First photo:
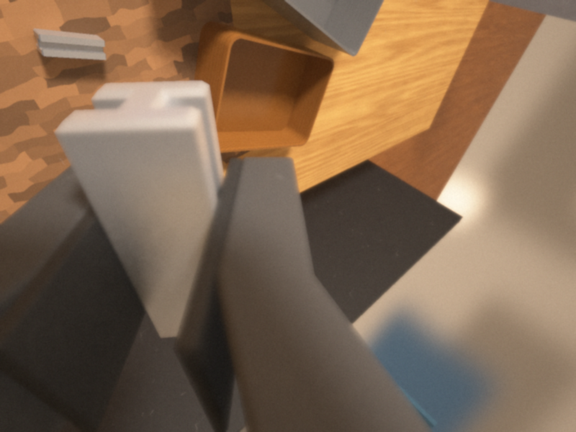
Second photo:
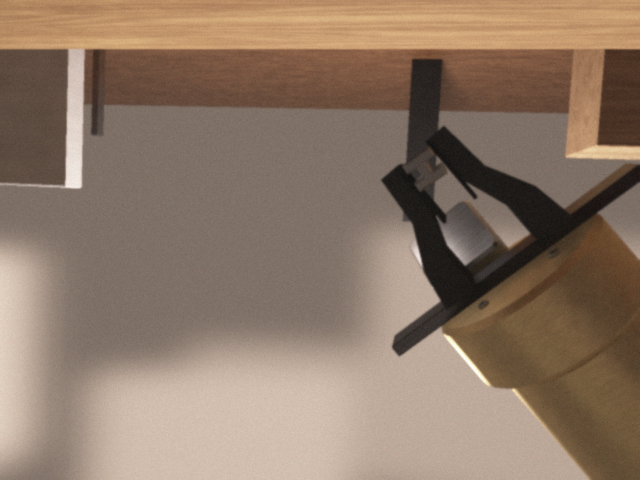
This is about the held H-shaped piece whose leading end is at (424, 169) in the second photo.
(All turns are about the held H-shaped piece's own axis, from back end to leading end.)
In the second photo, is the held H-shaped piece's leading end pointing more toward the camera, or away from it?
toward
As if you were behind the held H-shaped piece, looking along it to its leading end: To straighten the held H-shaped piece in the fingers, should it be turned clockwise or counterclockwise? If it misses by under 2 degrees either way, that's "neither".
clockwise
